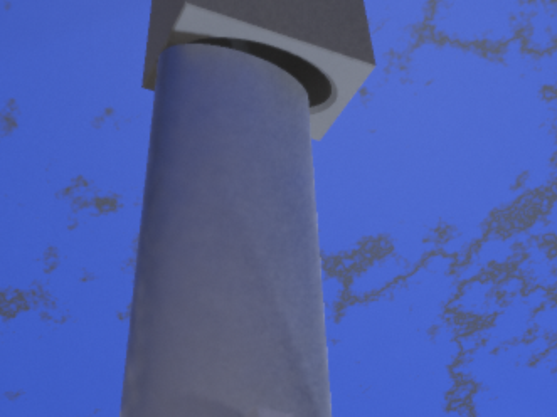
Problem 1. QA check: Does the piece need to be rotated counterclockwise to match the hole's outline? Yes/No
Yes
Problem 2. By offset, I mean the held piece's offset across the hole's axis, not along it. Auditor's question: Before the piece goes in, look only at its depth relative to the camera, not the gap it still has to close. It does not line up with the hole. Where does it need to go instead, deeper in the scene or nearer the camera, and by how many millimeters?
Deeper in the scene, 1.5 mm
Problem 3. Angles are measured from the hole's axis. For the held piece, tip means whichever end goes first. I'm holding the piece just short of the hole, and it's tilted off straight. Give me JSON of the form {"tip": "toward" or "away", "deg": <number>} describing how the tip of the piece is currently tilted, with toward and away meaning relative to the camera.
{"tip": "toward", "deg": 2.3}
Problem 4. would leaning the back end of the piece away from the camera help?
no
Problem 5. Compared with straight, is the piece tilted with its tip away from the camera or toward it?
It's tilted with its tip toward the camera.
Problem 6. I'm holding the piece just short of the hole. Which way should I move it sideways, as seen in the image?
Right.
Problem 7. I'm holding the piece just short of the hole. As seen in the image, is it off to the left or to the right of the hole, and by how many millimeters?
To the left, 4.2 mm
